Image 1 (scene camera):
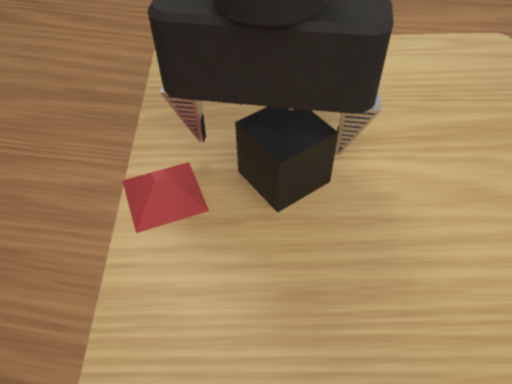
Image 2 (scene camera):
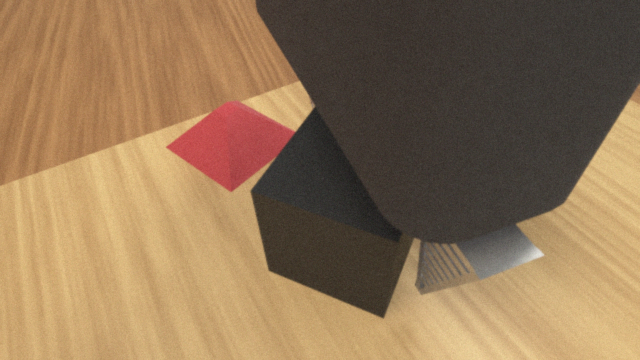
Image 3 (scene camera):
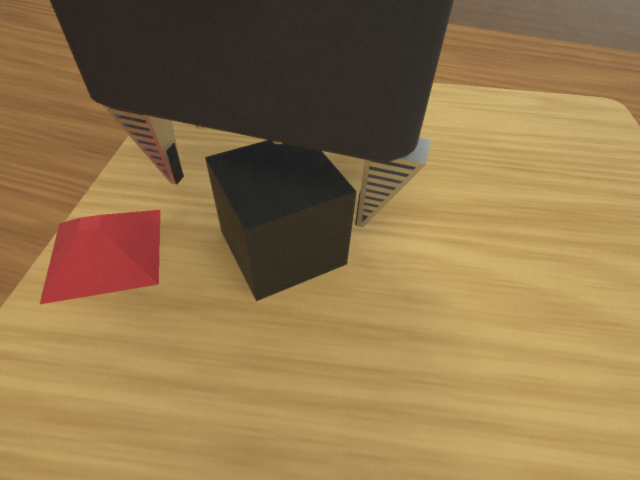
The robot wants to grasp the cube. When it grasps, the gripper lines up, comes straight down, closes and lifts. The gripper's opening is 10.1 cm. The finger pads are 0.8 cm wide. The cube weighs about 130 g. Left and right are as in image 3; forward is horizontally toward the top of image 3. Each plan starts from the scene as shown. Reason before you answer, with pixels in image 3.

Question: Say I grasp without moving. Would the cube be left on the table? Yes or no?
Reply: Open fingertips: (180, 180) and (356, 220)
Their height above the table: 1.9 cm
Way in: clear.
The fingers overlap it by 3.3 cm from their tips.
They meet a corner or a slope.
That's too steep for friction to hold.
Answer: Yes

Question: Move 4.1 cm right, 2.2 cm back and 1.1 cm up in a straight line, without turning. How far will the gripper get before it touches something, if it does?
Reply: Path of the gripper's tip: (265, 199) to (344, 216)
Height above the table: 1.9 cm to 3.1 cm
After 3.2 cm, a finger hits the cube at (208, 156).
Answer: About 3.2 cm

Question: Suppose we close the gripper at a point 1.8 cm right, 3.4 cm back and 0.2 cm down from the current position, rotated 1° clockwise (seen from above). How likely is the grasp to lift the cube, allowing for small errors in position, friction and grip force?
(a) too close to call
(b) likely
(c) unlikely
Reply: Open fingertips: (202, 225) and (397, 276)
Their height above the table: 1.8 cm
Way in: clear.
The fingers overlap it by 3.4 cm from their tips.
They meet a corner or a slope.
That's too steep for friction to hold.
Answer: c

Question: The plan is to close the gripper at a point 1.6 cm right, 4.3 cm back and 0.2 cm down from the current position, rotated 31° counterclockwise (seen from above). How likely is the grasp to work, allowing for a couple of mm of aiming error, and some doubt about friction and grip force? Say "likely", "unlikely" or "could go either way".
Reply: Open fingertips: (181, 286) and (390, 247)
Their height above the table: 1.8 cm
Way in: clear.
The fingers overlap it by 3.4 cm from their tips.
They only catch its edge, so the first finger pushes it aside.
Answer: unlikely

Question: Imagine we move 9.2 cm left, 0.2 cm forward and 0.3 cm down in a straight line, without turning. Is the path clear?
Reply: Path of the gripper's tip: (265, 199) to (96, 196)
Height above the table: 1.9 cm to 1.7 cm
After 0.7 cm, a finger hits the cube at (346, 180).
Answer: No.

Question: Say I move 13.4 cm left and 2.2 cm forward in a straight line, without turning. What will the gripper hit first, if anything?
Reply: Path of the gripper's tip: (265, 199) to (33, 167)
Height above the table: 1.9 cm to 1.9 cm
After 0.7 cm, a finger hits the cube at (345, 179).
Answer: The cube
